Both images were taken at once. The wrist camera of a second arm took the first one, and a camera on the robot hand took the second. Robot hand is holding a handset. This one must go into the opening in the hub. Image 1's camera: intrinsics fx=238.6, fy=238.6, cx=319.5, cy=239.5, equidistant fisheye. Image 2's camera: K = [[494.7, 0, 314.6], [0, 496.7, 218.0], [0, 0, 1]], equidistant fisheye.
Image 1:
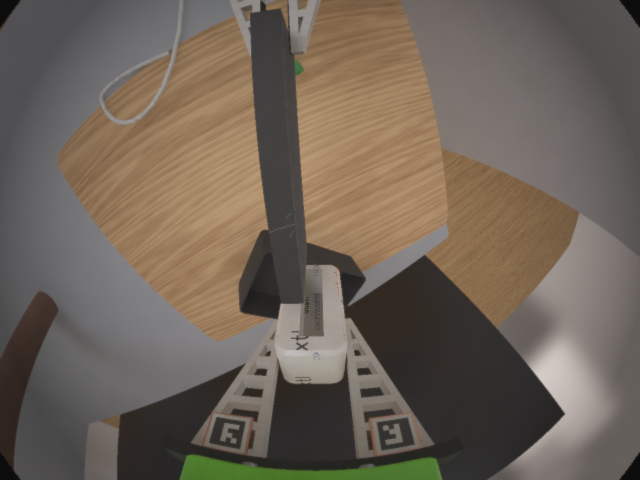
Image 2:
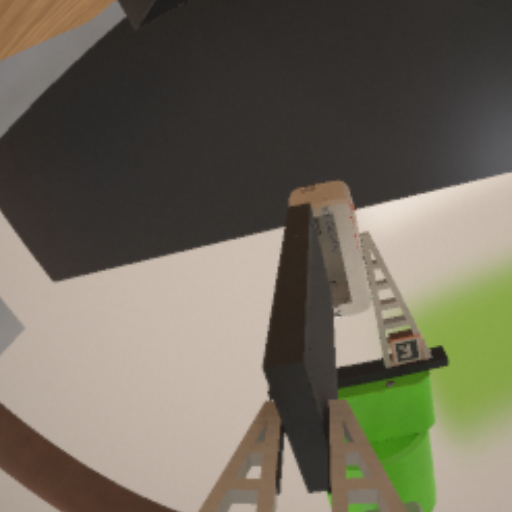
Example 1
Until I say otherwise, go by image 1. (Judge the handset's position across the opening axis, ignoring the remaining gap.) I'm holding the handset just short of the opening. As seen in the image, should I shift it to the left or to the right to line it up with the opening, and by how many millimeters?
To the right, 7.0 mm

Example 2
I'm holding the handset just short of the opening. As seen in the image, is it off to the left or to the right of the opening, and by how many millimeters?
To the left, 7.0 mm

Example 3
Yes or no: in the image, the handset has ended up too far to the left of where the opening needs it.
Yes

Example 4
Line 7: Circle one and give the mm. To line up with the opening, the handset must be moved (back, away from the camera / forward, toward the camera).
Forward, toward the camera, 11.2 mm

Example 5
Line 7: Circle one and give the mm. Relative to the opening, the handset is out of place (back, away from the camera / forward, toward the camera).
Back, away from the camera, 11.2 mm

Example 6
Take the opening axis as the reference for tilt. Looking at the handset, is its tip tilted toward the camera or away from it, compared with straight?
toward

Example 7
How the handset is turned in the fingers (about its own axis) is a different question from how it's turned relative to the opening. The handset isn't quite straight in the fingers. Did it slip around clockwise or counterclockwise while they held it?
It slipped around counterclockwise, 11 degrees.

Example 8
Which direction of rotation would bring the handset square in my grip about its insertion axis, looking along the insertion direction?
Clockwise
